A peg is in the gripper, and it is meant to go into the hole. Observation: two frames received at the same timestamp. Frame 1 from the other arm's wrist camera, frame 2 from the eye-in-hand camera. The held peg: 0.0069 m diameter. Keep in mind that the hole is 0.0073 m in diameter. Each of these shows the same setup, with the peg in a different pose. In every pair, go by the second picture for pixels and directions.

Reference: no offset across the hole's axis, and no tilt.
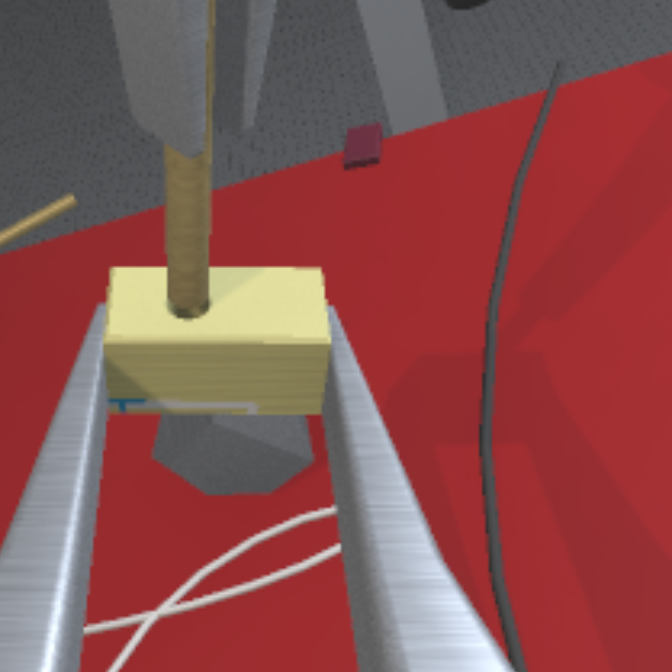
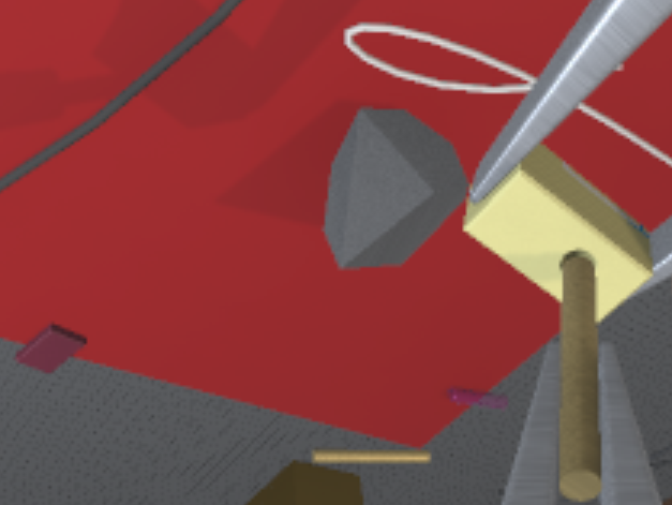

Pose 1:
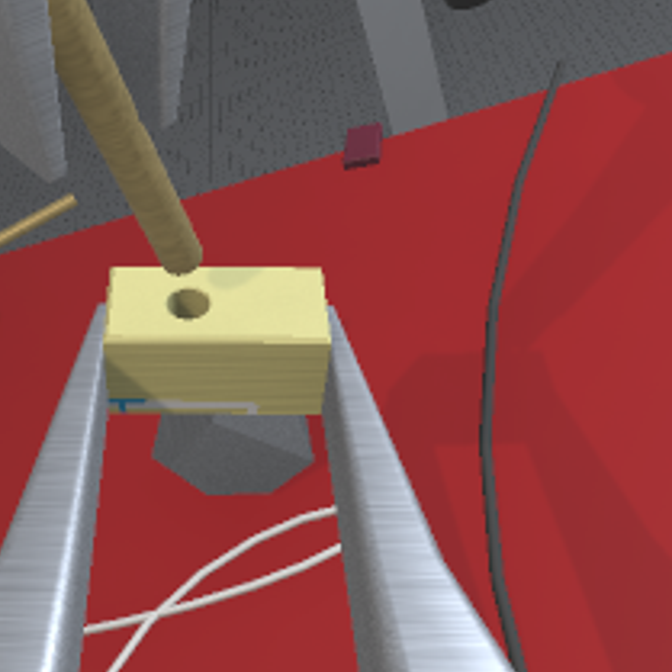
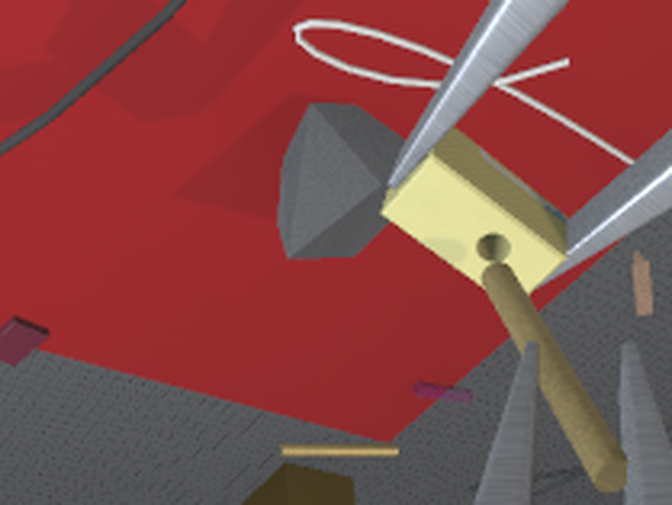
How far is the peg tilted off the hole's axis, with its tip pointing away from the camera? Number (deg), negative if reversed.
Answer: 3
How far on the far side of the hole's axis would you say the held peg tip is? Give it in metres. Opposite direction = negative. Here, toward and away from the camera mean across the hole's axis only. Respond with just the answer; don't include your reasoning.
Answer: -0.0003
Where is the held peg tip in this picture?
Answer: [496, 276]
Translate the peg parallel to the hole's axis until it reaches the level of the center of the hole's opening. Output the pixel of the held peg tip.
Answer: [500, 248]

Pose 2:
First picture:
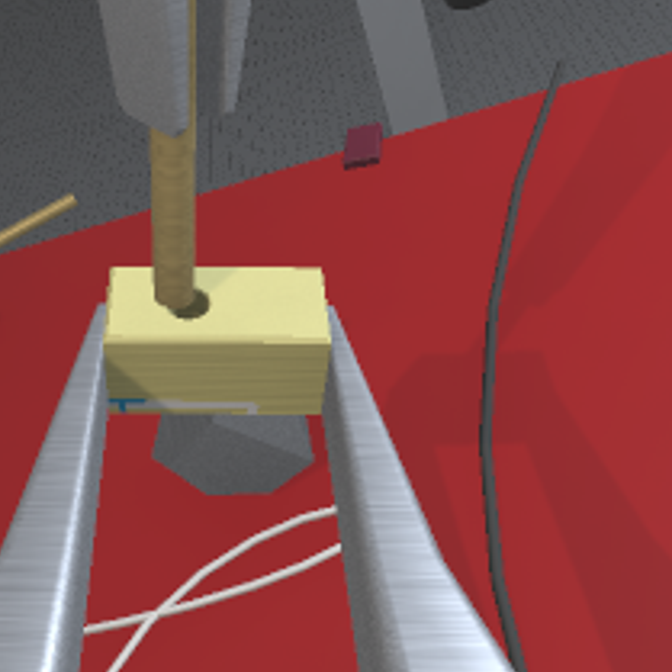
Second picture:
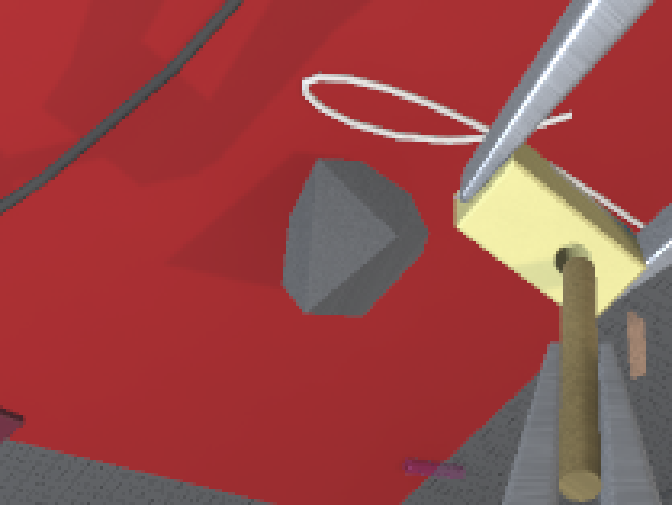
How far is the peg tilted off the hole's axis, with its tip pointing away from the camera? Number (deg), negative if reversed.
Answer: -5
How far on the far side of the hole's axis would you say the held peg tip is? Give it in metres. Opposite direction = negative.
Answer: 0.0023
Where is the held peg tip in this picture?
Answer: [578, 270]
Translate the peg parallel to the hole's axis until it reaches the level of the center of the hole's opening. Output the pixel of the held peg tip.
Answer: [578, 269]

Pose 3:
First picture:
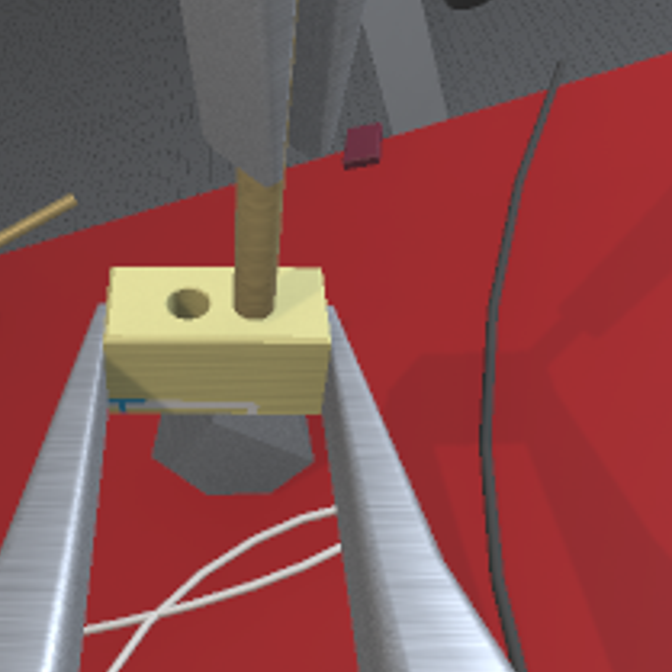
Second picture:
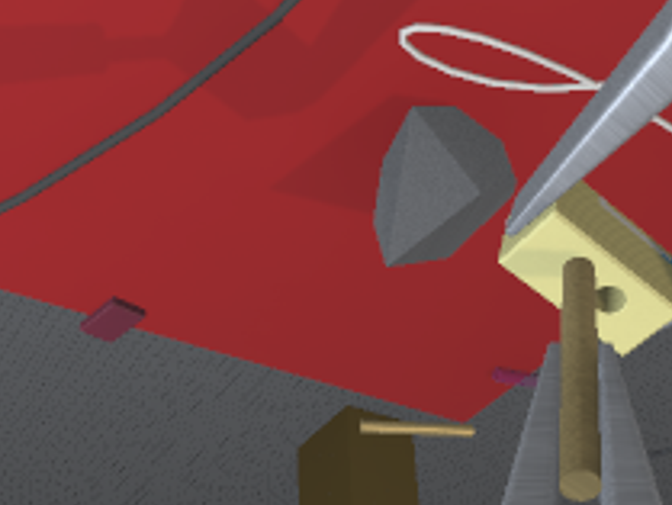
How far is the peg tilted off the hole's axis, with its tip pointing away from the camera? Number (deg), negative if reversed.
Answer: 3
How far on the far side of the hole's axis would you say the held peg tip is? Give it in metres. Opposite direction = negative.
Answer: -0.0087
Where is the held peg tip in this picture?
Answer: [578, 270]
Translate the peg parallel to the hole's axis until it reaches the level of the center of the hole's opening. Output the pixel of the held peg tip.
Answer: [579, 264]

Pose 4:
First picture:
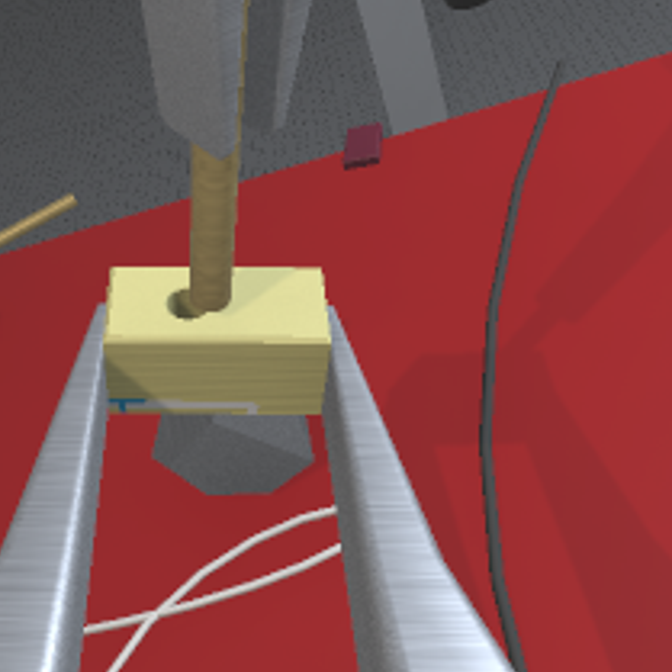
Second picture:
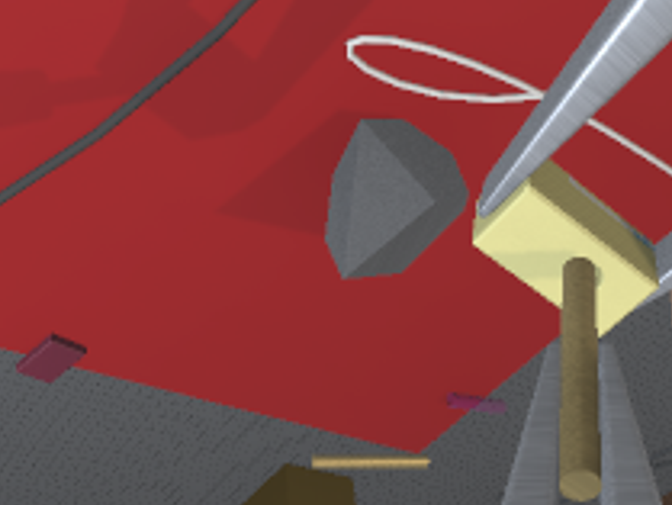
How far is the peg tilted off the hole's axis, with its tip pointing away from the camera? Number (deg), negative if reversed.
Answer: 0
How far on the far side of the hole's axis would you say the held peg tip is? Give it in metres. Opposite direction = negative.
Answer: -0.0039
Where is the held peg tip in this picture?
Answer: [578, 270]
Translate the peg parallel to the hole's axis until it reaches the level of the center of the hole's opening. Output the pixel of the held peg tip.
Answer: [578, 263]
